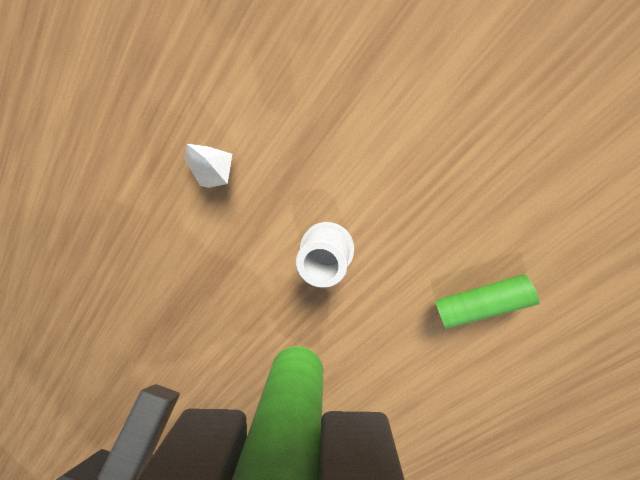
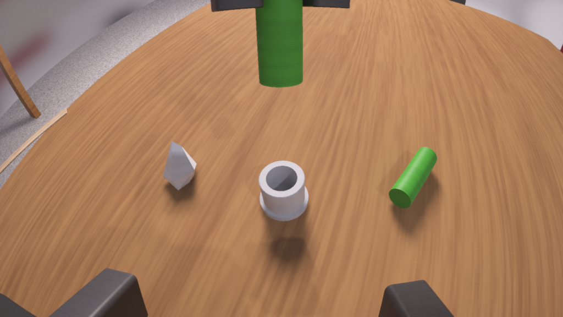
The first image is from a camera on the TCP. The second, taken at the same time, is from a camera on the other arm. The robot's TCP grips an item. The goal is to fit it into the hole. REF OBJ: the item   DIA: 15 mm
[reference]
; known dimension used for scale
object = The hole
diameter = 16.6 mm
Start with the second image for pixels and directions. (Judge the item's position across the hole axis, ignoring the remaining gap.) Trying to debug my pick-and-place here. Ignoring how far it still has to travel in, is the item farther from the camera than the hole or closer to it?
Closer
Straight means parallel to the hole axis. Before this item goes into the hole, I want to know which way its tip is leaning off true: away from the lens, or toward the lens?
Toward the lens
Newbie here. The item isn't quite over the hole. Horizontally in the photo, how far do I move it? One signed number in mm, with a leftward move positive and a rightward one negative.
+4.1 mm
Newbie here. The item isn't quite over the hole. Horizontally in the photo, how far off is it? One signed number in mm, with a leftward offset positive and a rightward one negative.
-4.1 mm
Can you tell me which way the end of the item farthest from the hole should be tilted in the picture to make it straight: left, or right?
Left
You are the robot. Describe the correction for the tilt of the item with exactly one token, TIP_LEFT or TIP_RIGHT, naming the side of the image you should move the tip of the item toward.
TIP_RIGHT
